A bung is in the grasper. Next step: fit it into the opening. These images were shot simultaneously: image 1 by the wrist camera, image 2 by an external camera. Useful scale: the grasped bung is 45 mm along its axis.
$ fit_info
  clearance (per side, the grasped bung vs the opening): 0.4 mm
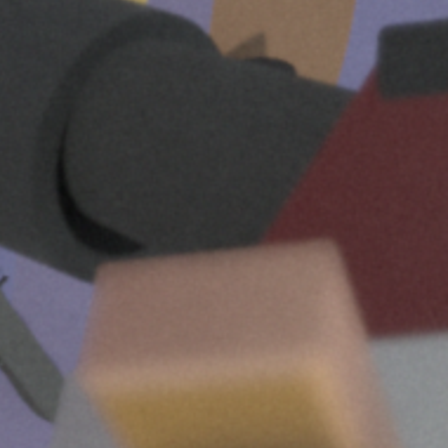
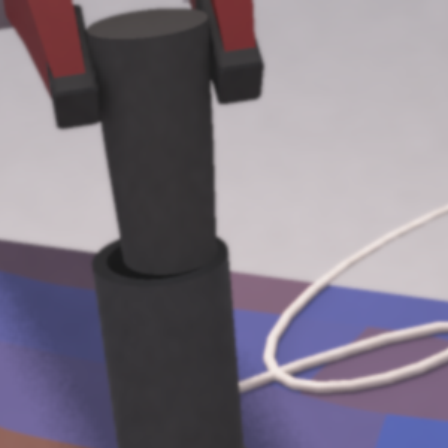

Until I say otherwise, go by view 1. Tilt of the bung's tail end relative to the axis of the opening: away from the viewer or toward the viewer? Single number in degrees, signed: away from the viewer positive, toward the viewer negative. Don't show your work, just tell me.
0
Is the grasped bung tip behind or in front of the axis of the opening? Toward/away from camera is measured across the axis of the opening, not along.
In front
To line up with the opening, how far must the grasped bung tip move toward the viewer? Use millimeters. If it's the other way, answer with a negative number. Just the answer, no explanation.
-1
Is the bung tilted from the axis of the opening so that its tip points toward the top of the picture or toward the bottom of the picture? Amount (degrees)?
0°
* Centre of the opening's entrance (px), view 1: [139, 151]
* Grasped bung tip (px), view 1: [138, 133]
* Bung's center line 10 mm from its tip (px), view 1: [218, 162]
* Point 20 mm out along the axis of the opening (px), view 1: [304, 212]
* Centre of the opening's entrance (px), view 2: [159, 255]
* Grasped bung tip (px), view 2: [170, 254]
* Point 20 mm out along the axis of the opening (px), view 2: [149, 160]
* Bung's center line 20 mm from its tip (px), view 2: [160, 158]
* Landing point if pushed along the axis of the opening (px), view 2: [170, 255]
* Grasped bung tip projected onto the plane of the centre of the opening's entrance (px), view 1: [136, 132]
